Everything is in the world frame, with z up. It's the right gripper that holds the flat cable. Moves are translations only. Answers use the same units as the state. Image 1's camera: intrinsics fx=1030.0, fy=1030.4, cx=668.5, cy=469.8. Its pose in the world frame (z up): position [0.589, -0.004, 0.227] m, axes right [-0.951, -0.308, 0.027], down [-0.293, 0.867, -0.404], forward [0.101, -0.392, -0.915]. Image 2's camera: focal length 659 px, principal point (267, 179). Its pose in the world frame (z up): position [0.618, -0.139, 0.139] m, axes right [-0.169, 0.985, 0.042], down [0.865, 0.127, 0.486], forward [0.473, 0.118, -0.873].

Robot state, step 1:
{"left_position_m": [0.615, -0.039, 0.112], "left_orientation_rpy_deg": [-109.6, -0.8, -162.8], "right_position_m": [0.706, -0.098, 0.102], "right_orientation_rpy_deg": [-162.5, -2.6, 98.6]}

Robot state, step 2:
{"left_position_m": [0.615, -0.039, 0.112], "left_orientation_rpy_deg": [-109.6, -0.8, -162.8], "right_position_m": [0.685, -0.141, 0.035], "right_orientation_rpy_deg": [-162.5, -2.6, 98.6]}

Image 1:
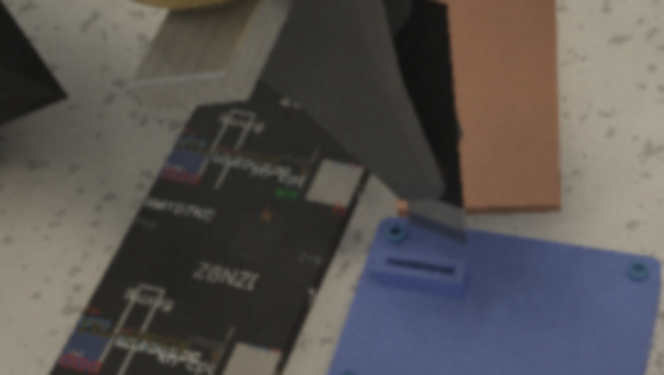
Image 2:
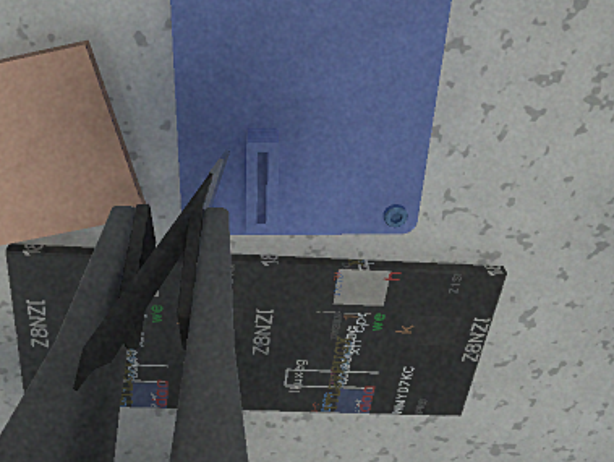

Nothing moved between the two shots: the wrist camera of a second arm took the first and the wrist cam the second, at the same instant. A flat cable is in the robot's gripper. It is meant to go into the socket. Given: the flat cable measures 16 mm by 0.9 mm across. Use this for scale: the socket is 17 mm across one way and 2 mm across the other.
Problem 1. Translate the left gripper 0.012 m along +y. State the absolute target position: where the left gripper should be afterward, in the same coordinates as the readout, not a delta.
[0.615, -0.027, 0.112]
